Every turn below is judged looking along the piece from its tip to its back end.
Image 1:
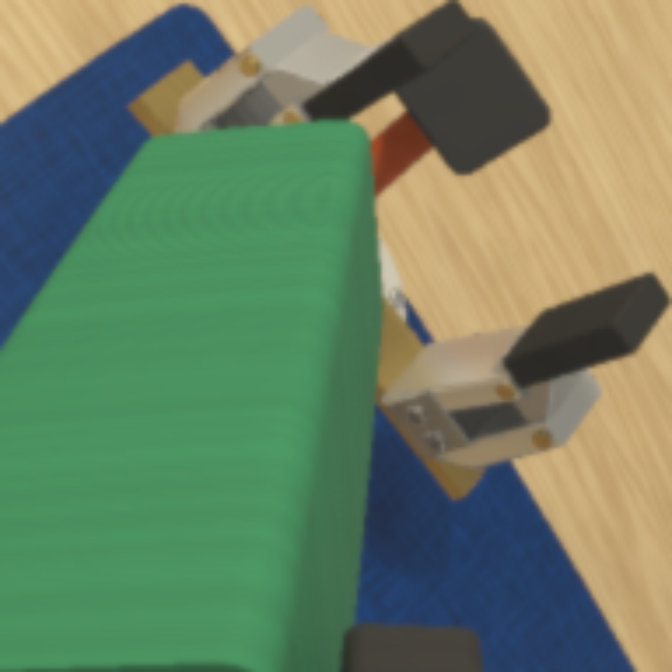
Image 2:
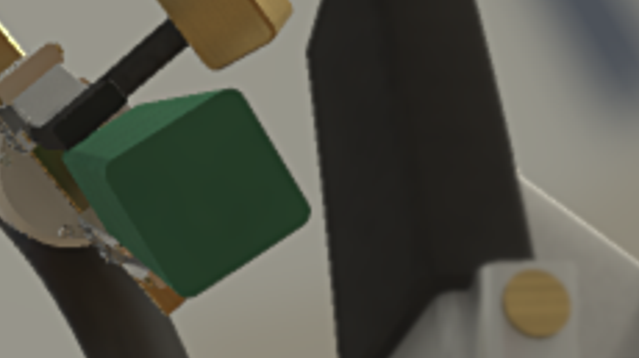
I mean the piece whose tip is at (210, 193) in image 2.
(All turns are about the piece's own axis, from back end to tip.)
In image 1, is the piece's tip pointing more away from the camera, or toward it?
away
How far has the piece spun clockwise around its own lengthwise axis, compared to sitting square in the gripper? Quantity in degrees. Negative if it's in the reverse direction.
8
